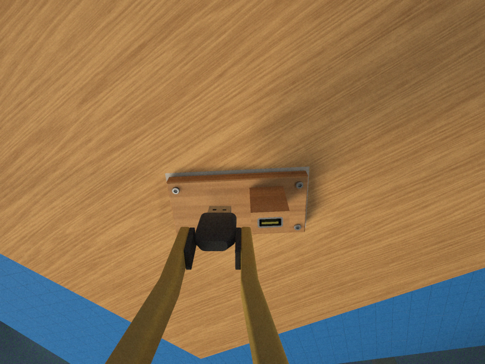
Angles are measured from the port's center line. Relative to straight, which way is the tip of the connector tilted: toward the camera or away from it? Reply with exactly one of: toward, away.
away

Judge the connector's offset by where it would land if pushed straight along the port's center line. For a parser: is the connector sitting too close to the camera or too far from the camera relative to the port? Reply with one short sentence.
It is too close to the camera.

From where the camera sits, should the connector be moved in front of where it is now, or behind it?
behind

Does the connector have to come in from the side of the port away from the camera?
No

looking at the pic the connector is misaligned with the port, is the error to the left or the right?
to the left
